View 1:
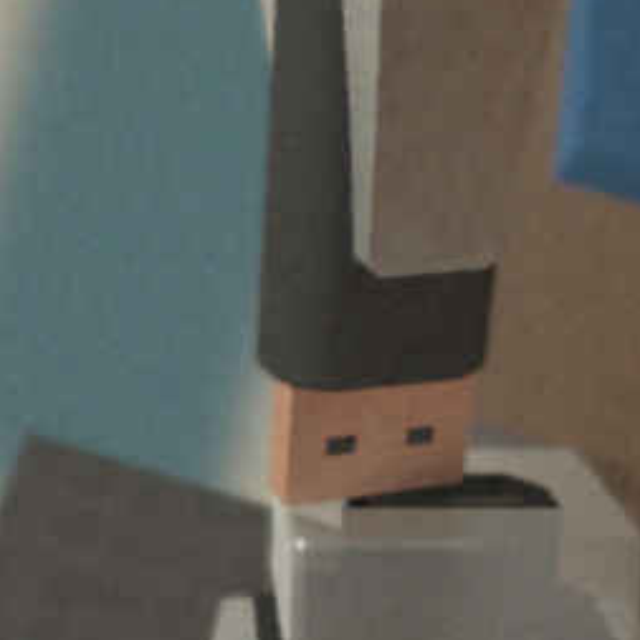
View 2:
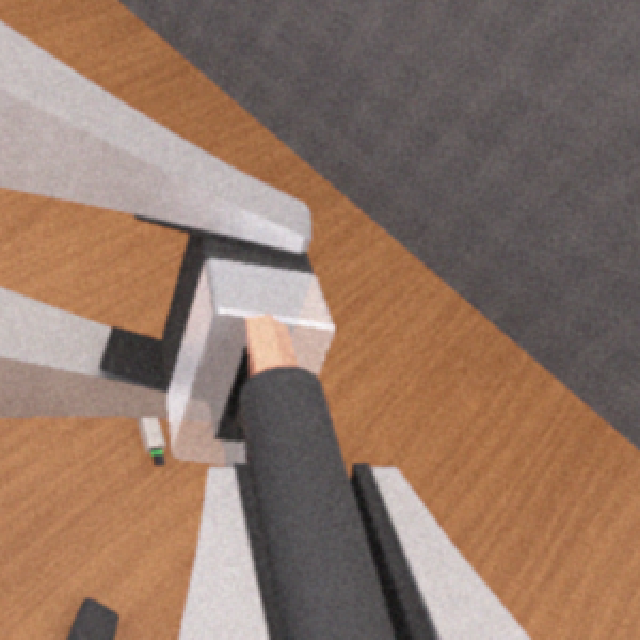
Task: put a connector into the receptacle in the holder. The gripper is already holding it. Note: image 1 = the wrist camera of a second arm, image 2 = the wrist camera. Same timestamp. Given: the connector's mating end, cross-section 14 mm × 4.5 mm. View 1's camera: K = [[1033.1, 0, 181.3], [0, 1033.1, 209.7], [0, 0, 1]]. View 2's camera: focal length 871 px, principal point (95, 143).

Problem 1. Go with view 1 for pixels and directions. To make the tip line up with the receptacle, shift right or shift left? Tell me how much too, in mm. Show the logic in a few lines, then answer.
Tip at (361, 481), receptacle at (446, 490)
Gap along the axis ≈ 0.4 mm
Pushed straight in, it lands at (360, 486)
Its miss has a component of 86.1 px left
Scale that way ≈ 14.27 px/mm
Offset = 86.1 / 14.27 = 6.0 mm
So: Right, 6.0 mm
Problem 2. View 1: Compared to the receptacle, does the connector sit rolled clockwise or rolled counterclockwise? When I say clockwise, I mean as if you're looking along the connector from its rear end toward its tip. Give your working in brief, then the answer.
Across its tip, its midline runs from (271, 493) to (445, 470)
Matched to the receptacle, that would run from (264, 478) to (457, 484)
So it's rolled about 18° counterclockwise
So: Counterclockwise
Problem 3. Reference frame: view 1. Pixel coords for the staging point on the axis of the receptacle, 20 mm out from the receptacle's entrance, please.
(464, 219)
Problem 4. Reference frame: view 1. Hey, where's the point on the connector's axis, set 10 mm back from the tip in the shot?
(371, 351)
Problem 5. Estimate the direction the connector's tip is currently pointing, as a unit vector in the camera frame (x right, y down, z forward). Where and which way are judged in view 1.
[-0.04, 0.97, 0.23]
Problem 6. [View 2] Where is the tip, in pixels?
(269, 360)
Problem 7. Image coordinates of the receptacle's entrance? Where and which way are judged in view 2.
(250, 397)
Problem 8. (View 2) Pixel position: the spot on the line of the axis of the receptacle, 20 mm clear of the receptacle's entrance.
(280, 543)
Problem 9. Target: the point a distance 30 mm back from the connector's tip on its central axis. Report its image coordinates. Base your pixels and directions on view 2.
(324, 610)
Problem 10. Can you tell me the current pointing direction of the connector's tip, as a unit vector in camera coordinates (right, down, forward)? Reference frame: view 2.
[0.02, -0.48, 0.87]
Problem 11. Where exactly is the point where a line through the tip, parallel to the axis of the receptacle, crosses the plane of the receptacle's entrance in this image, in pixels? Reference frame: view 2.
(268, 358)
